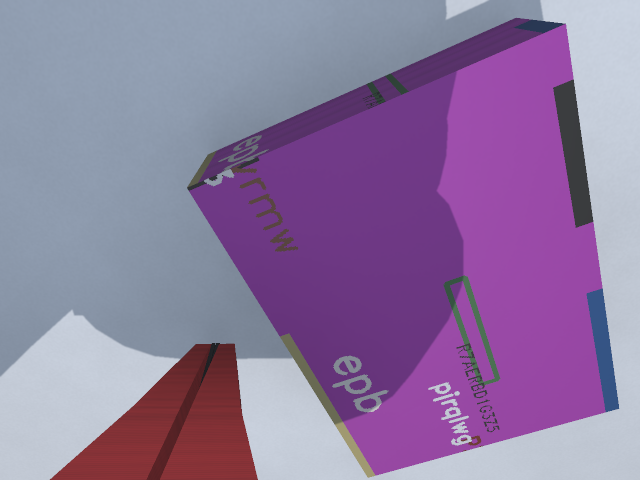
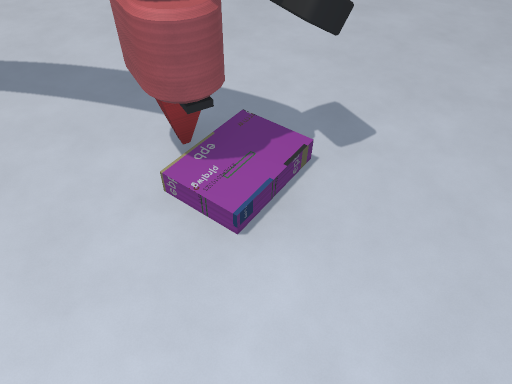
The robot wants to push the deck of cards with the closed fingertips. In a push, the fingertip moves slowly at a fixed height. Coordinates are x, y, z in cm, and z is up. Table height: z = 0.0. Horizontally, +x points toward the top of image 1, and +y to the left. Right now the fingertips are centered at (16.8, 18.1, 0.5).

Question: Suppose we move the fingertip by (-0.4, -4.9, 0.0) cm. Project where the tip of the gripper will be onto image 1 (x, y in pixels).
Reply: (391, 360)

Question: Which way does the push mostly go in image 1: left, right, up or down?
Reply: right

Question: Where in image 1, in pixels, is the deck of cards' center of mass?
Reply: (428, 290)

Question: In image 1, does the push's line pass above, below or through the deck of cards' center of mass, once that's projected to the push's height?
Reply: Below it

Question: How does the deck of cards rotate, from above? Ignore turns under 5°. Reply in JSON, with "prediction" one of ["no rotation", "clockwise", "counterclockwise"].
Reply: {"prediction": "counterclockwise"}
